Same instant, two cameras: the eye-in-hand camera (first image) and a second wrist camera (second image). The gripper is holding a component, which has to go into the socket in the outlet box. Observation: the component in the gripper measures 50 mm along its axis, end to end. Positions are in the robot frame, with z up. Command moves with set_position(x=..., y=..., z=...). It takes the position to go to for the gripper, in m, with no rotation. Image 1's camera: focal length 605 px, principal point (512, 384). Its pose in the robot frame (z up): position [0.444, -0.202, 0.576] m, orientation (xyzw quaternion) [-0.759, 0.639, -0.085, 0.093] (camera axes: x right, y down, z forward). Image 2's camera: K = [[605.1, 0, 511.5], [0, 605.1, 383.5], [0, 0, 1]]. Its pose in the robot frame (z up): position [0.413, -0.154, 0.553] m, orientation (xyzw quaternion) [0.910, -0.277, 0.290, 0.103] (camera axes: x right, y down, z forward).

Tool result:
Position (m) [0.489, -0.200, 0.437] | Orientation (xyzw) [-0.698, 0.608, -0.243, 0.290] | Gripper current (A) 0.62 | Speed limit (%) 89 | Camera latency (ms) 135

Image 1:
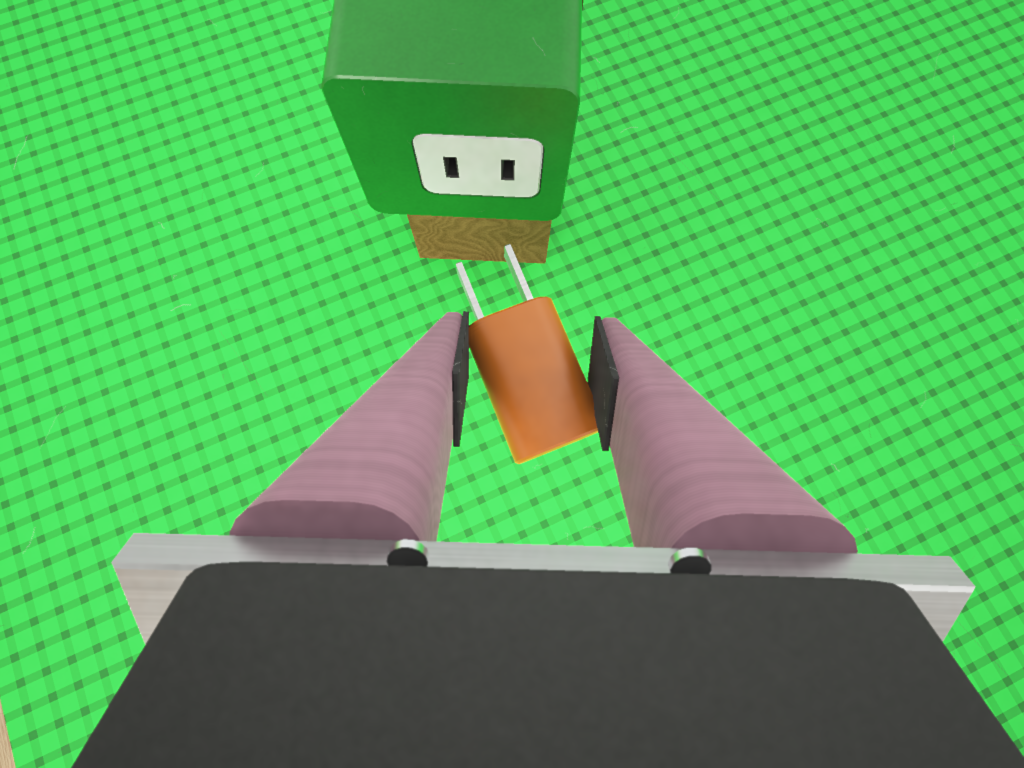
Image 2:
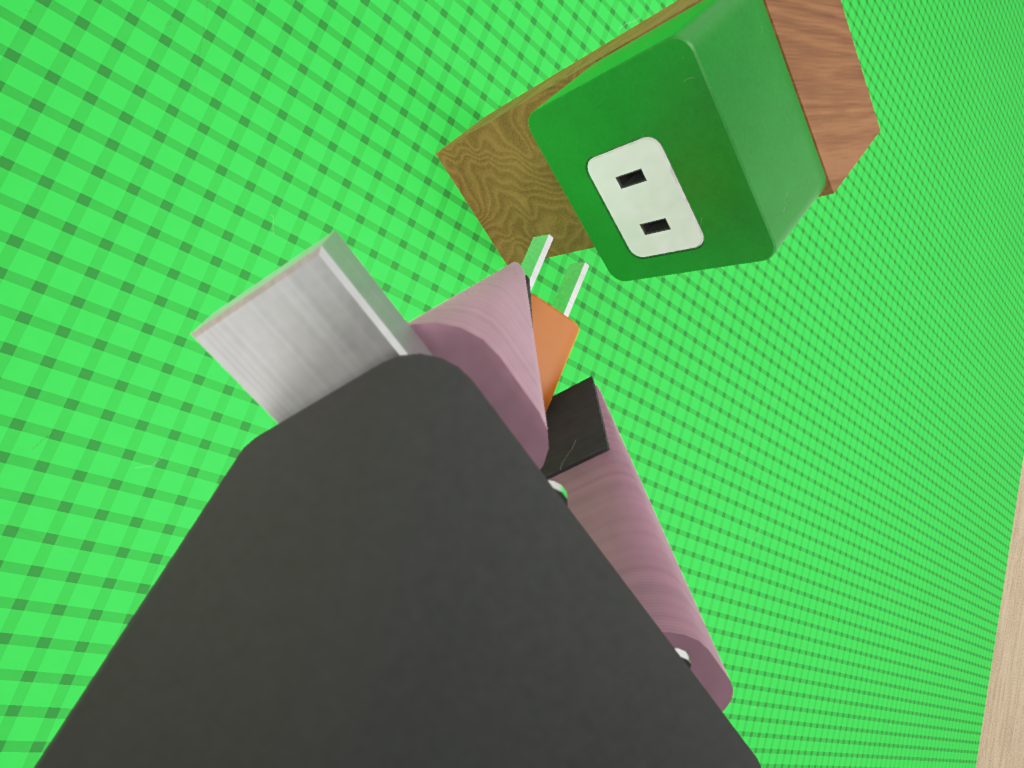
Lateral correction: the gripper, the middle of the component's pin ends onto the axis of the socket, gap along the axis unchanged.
set_position(x=0.489, y=-0.199, z=0.455)
